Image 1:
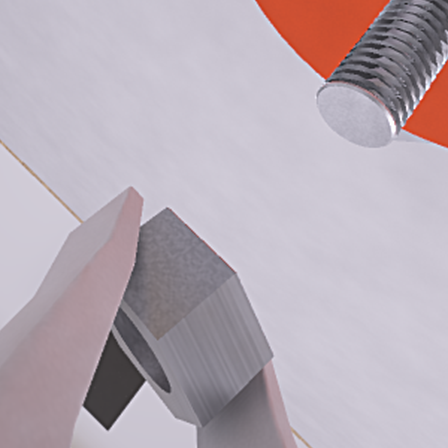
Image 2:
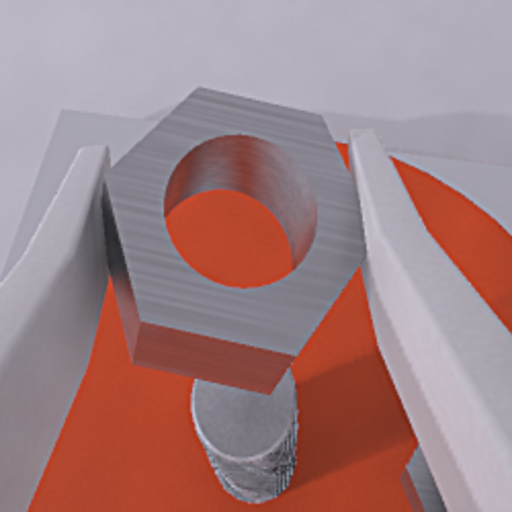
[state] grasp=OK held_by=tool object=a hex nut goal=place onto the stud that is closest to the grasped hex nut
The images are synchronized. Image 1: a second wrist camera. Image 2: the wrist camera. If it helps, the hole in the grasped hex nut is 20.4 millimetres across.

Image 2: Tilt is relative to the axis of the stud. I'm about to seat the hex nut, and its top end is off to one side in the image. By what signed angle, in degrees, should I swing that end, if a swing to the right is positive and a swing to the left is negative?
-12°
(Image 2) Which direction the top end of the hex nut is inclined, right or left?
It is inclined to the right.
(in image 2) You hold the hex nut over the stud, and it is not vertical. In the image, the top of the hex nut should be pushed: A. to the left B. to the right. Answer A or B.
A
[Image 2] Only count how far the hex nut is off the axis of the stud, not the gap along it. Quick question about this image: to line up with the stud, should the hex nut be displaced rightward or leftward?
It should be displaced rightward.
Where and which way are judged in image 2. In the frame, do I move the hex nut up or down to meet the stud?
down
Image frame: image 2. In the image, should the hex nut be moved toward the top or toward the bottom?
Bottom
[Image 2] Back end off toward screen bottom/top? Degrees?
Toward screen top, 3°
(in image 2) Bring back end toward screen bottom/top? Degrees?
Toward screen bottom, 3°
